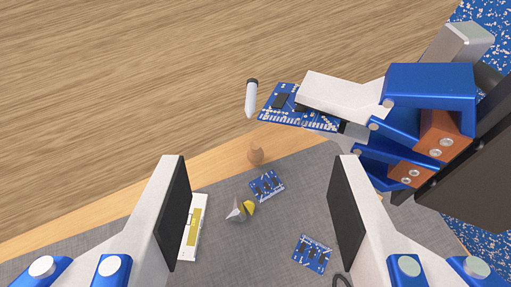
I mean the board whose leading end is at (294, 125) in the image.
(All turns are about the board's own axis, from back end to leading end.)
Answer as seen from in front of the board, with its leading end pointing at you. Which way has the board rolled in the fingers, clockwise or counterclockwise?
counterclockwise
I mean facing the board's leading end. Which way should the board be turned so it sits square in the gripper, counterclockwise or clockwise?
clockwise
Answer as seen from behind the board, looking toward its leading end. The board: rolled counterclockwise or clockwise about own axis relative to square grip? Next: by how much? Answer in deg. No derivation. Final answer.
15.5 degrees clockwise
